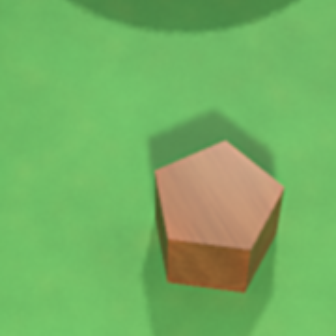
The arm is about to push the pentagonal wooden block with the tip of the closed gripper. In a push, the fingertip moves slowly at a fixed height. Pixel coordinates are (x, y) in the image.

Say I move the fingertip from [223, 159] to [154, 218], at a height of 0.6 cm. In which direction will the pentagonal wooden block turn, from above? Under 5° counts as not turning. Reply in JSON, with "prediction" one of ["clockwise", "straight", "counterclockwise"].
{"prediction": "counterclockwise"}
